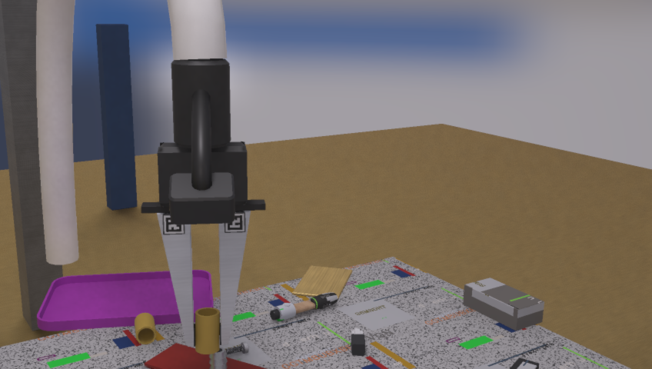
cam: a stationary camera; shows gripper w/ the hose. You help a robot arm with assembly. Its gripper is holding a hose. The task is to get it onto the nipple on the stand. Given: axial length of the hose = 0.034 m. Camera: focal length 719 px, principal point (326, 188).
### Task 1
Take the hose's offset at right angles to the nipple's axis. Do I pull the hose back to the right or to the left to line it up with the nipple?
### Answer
right

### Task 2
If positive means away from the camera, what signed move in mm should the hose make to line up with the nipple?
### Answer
+14 mm

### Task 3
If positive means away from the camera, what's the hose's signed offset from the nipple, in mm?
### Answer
-14 mm

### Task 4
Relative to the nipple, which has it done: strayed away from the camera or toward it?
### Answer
toward
